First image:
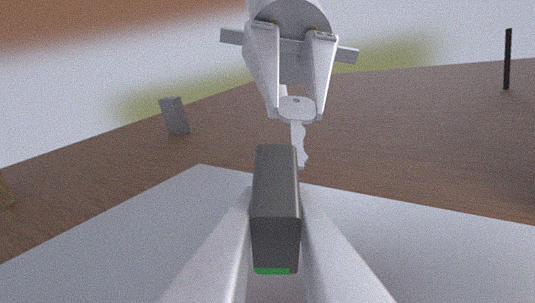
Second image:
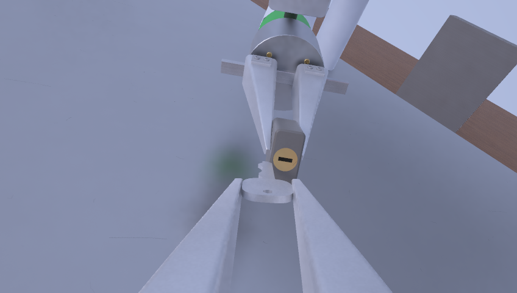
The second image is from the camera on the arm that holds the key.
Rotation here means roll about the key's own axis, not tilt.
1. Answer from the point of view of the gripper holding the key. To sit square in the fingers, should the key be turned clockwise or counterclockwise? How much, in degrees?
4 deg counterclockwise
